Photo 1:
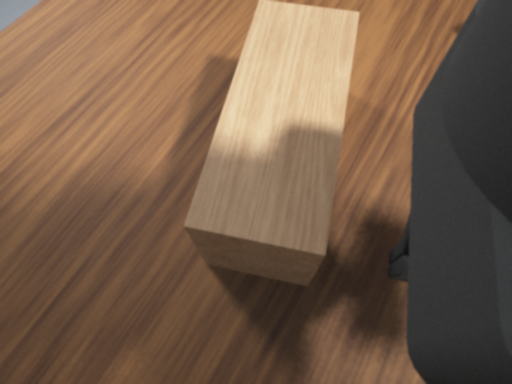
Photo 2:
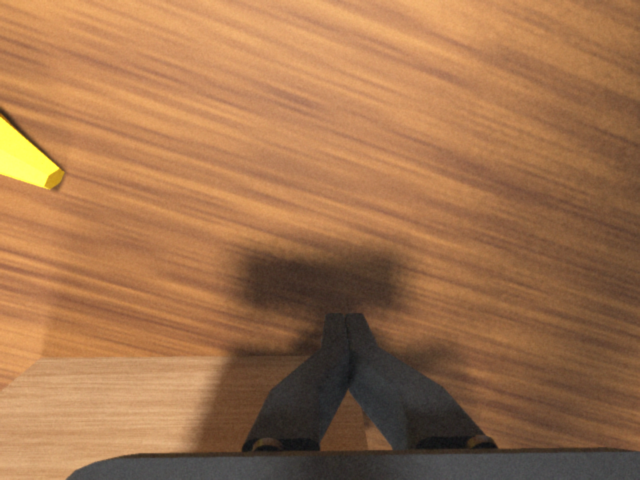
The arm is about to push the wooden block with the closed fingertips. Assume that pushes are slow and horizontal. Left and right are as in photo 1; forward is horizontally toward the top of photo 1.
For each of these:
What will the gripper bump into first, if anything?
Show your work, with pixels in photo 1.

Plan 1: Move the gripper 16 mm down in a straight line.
Path of the gripper's tip: (407, 268) to (394, 276)
Height above the table: 39 mm to 22 mm
Nothing is in the way.
Answer: Nothing
